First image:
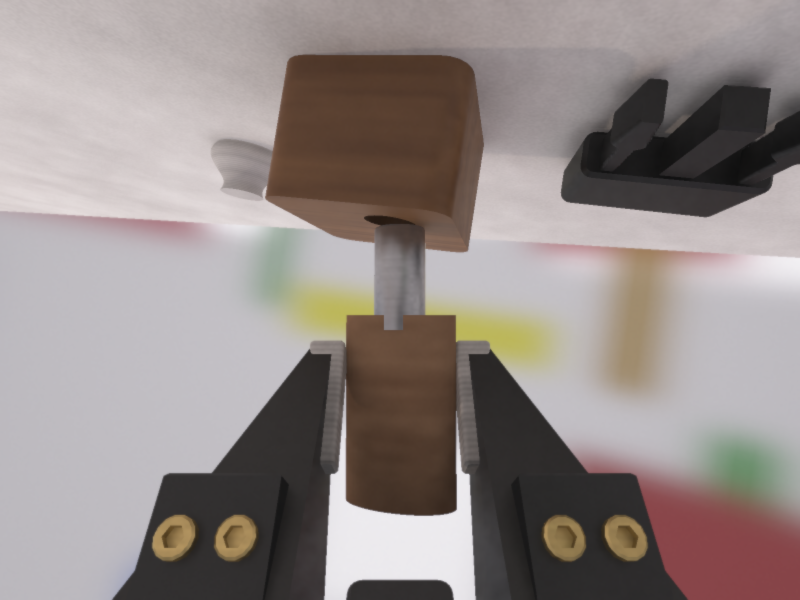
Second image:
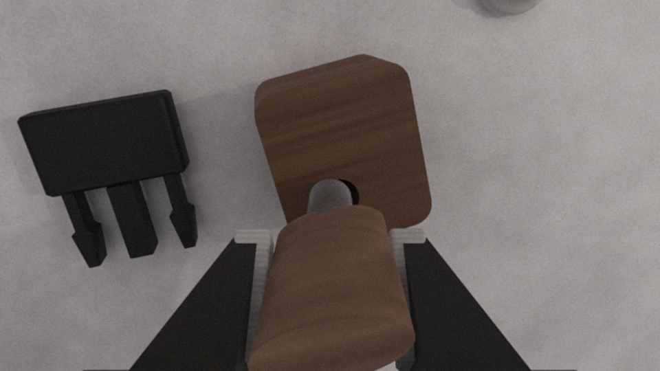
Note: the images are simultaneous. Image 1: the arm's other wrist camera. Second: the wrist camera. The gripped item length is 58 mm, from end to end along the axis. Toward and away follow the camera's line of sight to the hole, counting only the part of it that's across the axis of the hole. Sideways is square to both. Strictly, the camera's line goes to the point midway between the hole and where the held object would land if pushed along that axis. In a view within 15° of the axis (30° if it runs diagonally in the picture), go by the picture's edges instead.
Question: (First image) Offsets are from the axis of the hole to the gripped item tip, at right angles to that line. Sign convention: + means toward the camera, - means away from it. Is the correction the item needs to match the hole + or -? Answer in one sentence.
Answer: The correction is +.
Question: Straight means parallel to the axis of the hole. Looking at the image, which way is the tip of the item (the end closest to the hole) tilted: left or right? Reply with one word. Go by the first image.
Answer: left
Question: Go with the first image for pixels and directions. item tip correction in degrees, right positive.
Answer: 9
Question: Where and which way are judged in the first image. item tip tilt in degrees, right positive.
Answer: -9
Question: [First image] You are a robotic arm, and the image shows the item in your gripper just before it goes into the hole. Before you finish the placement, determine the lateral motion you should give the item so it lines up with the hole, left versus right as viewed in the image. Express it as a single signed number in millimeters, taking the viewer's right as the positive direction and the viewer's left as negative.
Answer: -2.2 mm
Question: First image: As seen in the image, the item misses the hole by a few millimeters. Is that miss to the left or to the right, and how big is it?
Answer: To the right, 2.2 mm
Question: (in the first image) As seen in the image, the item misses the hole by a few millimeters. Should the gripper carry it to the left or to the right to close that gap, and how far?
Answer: To the left, 2.2 mm
